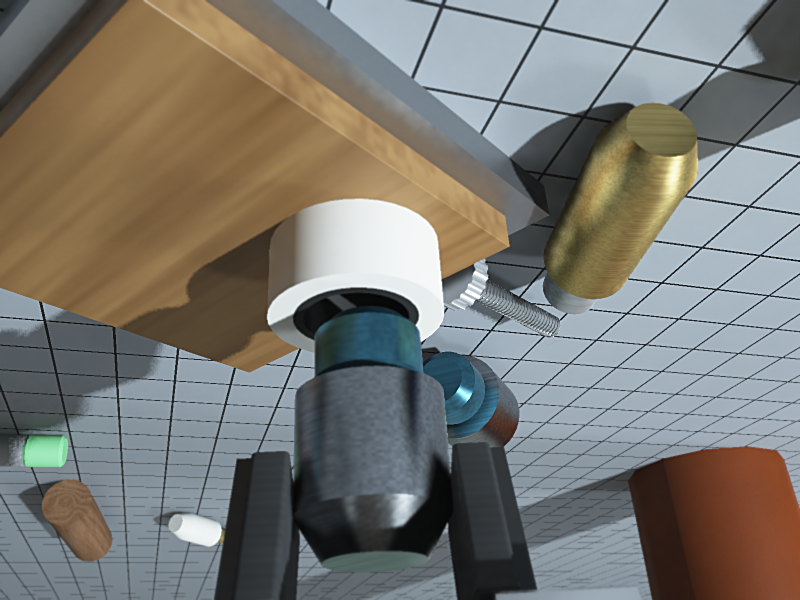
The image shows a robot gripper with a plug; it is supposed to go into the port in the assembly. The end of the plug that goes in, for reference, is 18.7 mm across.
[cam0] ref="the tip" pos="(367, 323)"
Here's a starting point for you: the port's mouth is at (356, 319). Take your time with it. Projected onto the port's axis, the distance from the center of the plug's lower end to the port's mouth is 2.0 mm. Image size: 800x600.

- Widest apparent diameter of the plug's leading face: 73 px
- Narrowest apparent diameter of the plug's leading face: 34 px
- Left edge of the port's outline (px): (303, 320)
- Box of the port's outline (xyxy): [303, 292, 409, 342]
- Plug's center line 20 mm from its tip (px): (370, 430)
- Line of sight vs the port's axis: 62 degrees
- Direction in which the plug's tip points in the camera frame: [-0.05, -0.87, 0.49]
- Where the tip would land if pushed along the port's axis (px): (366, 313)
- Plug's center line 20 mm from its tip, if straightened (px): (371, 430)

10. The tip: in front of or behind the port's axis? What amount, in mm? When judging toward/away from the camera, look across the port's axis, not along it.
In front, 1.9 mm
